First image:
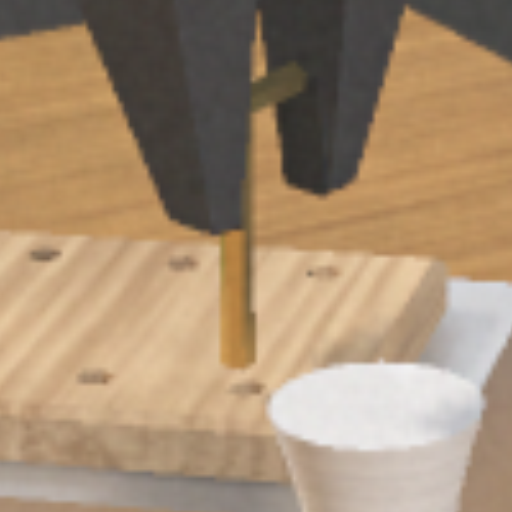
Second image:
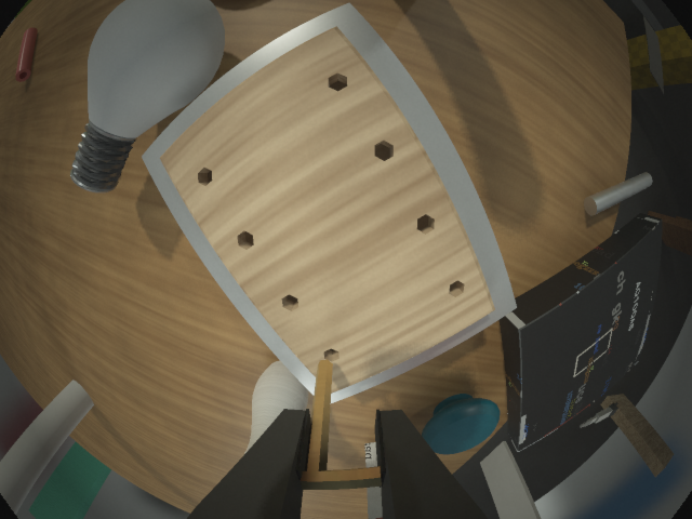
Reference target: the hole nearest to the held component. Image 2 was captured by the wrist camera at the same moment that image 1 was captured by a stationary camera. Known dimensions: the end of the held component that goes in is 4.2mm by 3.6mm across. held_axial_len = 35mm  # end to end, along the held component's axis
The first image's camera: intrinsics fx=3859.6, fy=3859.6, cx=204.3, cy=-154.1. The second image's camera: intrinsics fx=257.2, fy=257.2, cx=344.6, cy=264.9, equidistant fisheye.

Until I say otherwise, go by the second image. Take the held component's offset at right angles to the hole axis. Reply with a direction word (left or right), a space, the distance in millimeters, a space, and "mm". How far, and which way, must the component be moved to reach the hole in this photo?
right 1.4 mm
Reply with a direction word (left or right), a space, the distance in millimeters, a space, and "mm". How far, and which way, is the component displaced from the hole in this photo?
left 1.4 mm
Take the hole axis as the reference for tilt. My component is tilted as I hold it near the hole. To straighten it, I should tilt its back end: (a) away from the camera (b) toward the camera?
b
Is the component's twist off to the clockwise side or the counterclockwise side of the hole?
clockwise
